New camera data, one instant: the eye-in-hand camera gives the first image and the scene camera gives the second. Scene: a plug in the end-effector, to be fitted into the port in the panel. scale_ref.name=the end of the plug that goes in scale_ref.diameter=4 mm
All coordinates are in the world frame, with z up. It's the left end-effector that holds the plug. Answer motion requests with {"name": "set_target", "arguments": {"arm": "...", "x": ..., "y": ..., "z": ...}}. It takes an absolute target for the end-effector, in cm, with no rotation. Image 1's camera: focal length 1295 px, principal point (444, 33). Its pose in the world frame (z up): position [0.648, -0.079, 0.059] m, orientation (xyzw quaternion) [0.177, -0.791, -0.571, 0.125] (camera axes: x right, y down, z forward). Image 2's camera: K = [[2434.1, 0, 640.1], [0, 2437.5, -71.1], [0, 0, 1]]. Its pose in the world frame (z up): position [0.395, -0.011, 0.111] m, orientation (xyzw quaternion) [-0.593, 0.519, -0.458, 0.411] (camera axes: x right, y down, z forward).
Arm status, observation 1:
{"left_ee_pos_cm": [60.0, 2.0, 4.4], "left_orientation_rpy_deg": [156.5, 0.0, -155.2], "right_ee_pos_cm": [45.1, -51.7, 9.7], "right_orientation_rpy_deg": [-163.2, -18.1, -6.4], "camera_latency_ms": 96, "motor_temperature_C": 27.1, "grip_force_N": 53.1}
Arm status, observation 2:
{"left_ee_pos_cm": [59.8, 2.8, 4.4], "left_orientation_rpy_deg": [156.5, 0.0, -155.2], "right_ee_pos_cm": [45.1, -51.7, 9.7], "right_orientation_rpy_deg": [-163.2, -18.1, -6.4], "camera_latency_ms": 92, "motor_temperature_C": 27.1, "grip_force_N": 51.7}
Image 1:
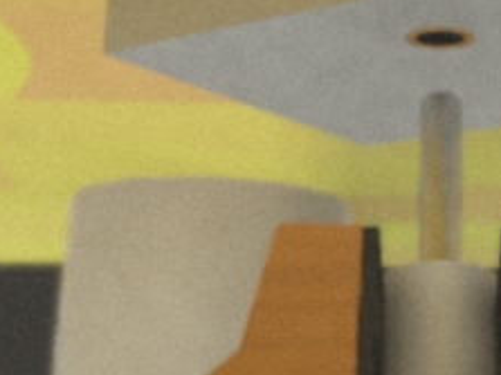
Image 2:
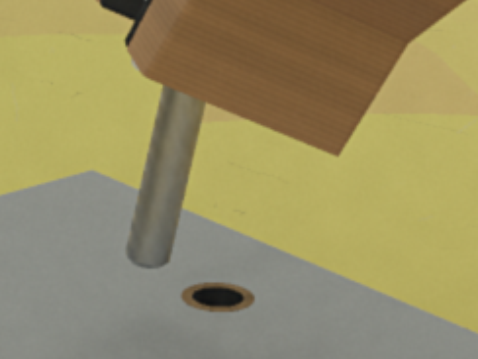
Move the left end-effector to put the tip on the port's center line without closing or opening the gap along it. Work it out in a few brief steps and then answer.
Now at [59.8, 2.8, 4.4]
Move by [0.3, -0.6, 0.0]
x: 59.8 + 0.3 = 60.1
y: 2.8 - 0.6 = 2.2
z: 4.4 + 0.0 = 4.4
=> {"name": "set_target", "arguments": {"arm": "left", "x": 60.1, "y": 2.2, "z": 4.4}}
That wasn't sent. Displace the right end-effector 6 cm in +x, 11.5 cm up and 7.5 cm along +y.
{"name": "set_target", "arguments": {"arm": "right", "x": 51.1, "y": -44.2, "z": 21.2}}
